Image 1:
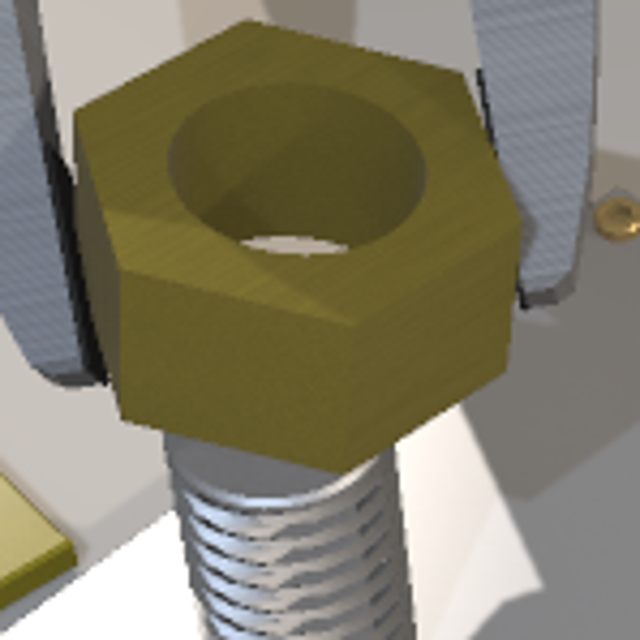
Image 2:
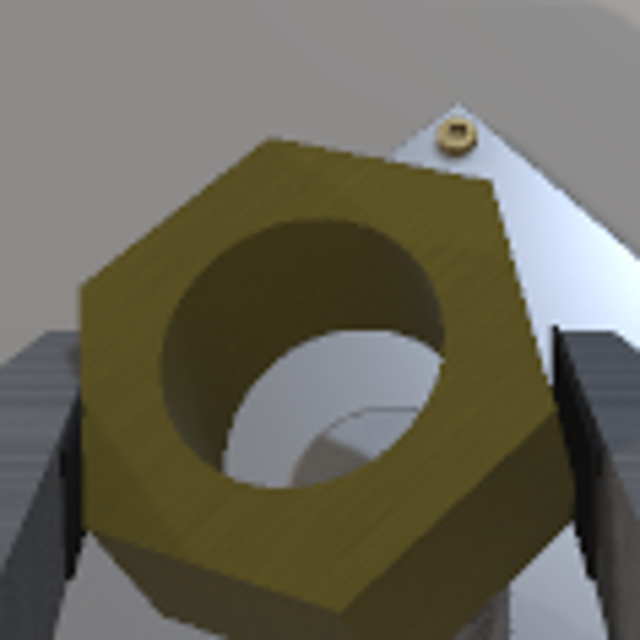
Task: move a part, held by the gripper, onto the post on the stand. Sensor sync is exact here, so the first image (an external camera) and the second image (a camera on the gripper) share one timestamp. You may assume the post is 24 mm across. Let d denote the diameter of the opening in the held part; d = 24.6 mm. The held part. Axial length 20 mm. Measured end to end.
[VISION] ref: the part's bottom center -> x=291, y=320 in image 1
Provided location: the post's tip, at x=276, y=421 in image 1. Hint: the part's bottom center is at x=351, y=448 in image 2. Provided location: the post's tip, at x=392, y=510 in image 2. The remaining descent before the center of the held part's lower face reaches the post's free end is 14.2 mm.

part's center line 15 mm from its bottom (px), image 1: x=296, y=208
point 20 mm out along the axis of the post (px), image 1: x=255, y=281
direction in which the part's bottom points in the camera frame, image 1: [-0.16, 0.64, 0.75]
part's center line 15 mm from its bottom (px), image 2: x=314, y=373
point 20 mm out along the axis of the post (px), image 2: x=378, y=419
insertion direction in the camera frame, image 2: [0.09, 0.69, 0.71]
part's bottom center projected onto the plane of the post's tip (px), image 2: x=362, y=511
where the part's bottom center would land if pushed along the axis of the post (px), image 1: x=305, y=418
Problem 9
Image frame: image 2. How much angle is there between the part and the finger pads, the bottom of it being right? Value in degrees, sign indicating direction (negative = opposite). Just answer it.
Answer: 13
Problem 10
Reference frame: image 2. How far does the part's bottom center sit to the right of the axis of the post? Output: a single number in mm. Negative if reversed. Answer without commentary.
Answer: -2.9
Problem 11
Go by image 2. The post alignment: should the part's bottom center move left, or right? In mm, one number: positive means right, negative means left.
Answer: 2.9
